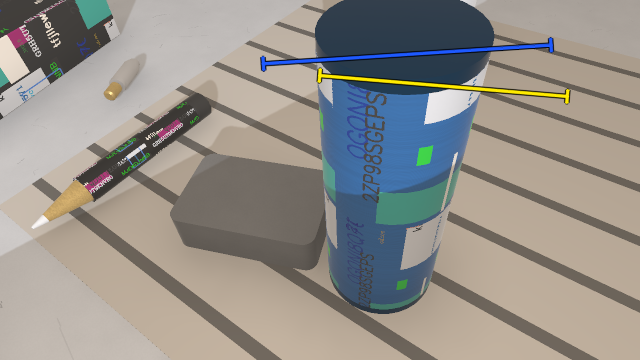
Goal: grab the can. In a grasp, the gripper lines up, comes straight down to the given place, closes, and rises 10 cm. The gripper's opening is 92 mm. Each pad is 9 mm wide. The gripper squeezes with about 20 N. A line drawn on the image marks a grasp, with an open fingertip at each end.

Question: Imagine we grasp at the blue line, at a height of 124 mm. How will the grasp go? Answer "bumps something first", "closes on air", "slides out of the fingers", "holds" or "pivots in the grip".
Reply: holds

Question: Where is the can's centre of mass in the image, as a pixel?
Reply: (387, 179)
